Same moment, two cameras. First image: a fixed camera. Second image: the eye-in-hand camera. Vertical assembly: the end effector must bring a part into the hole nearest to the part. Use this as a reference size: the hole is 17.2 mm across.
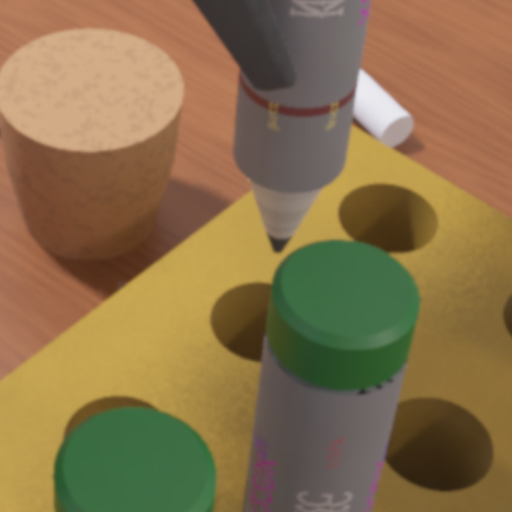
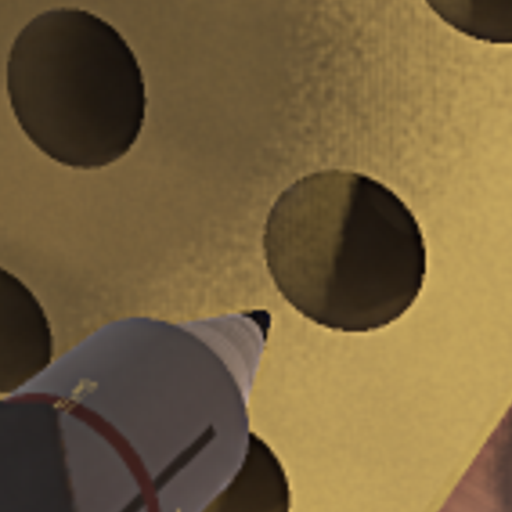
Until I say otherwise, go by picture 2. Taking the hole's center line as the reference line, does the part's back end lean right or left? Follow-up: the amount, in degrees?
0°
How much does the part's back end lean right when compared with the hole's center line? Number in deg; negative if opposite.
0
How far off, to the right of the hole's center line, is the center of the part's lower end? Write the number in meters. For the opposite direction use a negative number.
-0.001
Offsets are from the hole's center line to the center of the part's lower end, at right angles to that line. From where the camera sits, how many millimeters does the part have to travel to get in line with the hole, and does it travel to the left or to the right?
1 mm, to the right
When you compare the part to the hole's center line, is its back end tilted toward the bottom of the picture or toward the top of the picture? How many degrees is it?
up, 1°
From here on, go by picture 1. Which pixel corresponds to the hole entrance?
(262, 321)
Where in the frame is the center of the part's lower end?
(277, 249)
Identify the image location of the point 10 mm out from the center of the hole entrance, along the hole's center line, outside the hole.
(268, 280)
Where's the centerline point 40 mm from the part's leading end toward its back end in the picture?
(301, 51)
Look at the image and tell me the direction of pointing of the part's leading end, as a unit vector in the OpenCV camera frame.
[0.04, 0.71, 0.70]
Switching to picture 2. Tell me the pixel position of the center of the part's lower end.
(263, 318)
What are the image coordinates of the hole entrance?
(342, 253)
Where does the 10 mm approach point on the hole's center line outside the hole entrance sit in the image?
(303, 289)
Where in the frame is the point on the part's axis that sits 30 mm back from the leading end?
(99, 462)
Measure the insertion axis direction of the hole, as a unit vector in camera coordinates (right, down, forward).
[0.51, -0.43, 0.75]
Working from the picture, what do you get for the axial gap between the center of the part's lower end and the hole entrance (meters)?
0.017 m
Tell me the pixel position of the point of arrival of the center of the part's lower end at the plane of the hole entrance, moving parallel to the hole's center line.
(334, 252)
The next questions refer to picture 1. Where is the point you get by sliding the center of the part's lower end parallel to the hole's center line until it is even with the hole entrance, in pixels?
(268, 322)
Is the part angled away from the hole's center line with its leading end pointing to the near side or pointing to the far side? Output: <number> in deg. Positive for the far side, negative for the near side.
1
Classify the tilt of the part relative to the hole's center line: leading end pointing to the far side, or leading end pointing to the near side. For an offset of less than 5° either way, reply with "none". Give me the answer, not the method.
none
